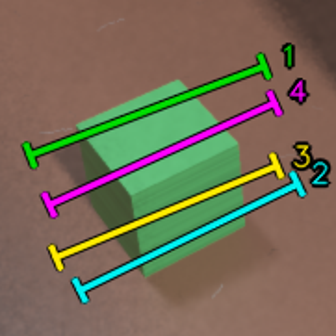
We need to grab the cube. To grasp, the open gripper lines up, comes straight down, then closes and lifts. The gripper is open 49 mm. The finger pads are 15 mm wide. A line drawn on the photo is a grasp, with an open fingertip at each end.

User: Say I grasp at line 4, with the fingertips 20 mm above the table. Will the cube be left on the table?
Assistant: No.
